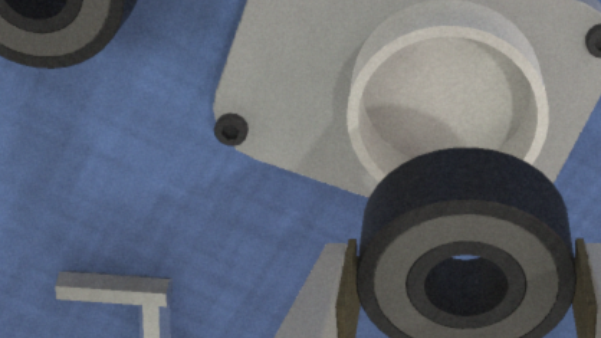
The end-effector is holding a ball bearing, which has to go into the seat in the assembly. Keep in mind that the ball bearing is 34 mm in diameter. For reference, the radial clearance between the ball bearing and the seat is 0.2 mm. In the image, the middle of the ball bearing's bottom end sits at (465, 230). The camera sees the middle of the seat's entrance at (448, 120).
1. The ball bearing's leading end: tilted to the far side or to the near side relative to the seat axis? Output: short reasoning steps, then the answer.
Leading end at (465, 230)
10 mm back along its center line: (466, 272)
If it were straight, that would be at (467, 265)
The difference has a component of 7.1 px to the far side
At about 5.27 px/mm, that's 7.1 / 5.27 = 1.3 mm
Its tail end leans asin(1.3 / 10) = 7° that way, so its leading end points to the near side
=> Near side

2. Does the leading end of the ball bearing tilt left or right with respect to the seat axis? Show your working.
Leading end at (465, 230)
10 mm back along its center line: (466, 272)
If it were straight, that would be at (467, 265)
The difference has a component of 2.1 px left
At about 6.41 px/mm, that's 2.1 / 6.41 = 0.3 mm
Its tail end leans asin(0.3 / 10) = 2° that way, so its leading end points right
=> Right

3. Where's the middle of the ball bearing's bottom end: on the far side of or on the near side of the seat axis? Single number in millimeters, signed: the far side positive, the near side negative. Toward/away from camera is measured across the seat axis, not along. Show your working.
Leading end at (465, 230), seat at (448, 120)
Gap along the axis ≈ 32.4 mm
Pushed straight in, it lands at (459, 138)
Its miss has a component of 18.8 px to the far side
Scale that way ≈ 4.6 px/mm
Offset = 18.8 / 4.6 = 4.1 mm
=> 4.1

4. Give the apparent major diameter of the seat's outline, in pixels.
179 px

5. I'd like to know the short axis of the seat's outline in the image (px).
159 px

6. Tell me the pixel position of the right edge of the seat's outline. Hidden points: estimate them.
(537, 115)

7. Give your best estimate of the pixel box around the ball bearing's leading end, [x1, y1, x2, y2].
[362, 147, 568, 304]

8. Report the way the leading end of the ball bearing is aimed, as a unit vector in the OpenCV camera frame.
[0.00, -0.57, 0.82]

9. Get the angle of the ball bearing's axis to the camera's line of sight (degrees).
41 degrees

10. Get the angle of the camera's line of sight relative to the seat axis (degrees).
27 degrees

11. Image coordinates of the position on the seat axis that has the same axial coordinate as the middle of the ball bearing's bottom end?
(451, 209)
